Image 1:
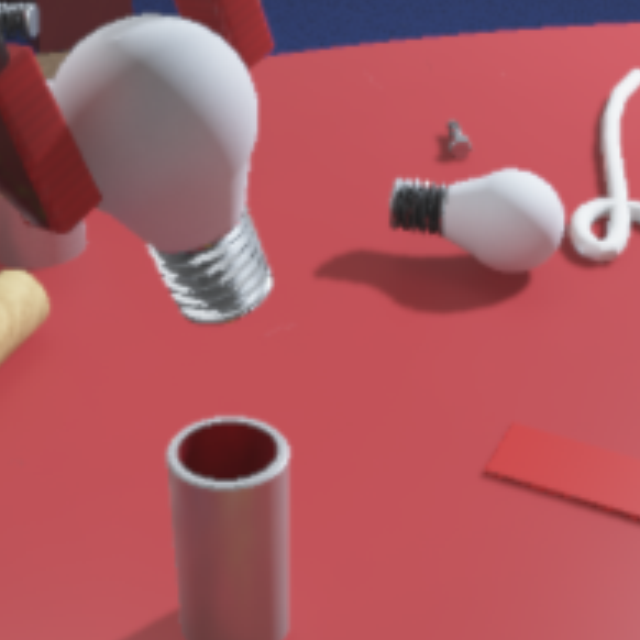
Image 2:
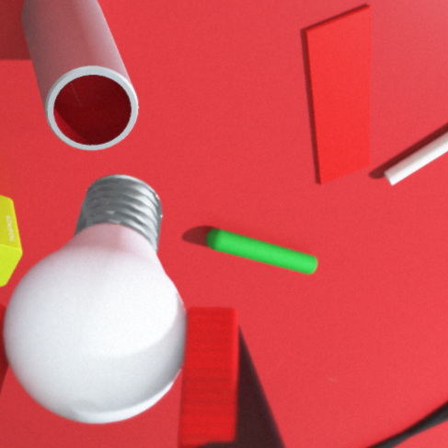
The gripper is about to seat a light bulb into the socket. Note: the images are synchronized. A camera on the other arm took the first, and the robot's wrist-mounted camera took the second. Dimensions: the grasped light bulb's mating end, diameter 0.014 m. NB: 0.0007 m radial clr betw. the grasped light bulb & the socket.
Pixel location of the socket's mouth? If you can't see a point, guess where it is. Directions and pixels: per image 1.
(227, 450)
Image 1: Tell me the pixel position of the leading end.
(225, 293)
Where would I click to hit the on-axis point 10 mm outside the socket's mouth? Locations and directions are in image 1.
(225, 395)
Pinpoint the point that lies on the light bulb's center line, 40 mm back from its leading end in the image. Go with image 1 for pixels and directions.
(123, 52)
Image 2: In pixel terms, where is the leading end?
(123, 205)
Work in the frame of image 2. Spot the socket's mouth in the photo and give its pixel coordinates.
(93, 111)
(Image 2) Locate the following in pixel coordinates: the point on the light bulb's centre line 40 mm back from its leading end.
(87, 389)
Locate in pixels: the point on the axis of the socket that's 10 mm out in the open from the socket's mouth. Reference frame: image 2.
(103, 142)
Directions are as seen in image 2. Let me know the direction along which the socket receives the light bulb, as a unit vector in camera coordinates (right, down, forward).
[-0.32, -0.79, 0.52]
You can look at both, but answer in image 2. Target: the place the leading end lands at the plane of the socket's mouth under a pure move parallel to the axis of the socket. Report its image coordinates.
(93, 115)
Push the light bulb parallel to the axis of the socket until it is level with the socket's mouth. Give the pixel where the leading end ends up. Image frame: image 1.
(231, 452)
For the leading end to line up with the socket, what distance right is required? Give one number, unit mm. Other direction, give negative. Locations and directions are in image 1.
-0.6
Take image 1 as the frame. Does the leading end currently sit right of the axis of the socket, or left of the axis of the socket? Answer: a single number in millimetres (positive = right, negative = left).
+0.6
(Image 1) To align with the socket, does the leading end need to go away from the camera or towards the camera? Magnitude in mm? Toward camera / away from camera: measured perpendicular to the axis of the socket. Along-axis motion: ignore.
Away, 0.5 mm
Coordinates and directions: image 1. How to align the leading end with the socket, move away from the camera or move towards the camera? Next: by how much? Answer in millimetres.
Away, 0.5 mm
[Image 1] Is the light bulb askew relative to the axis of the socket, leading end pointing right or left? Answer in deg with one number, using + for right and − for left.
+16
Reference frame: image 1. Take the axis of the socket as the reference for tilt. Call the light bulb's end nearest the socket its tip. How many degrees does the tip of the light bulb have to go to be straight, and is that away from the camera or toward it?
11°, toward the camera
